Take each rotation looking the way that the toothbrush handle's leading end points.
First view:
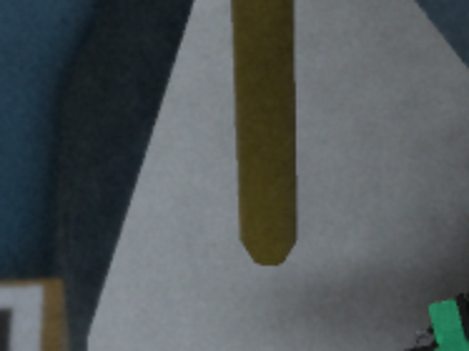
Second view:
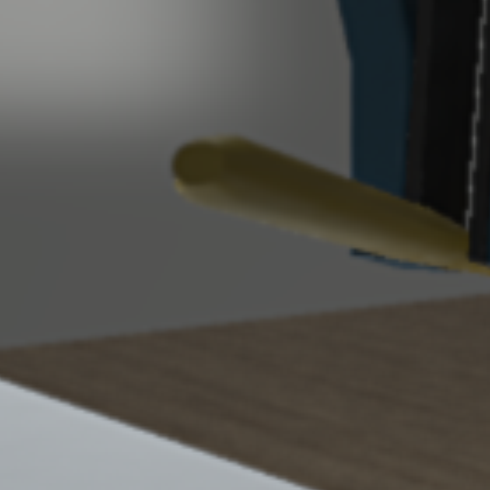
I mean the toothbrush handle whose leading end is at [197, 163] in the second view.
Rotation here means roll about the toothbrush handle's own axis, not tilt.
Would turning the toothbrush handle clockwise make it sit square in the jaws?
no
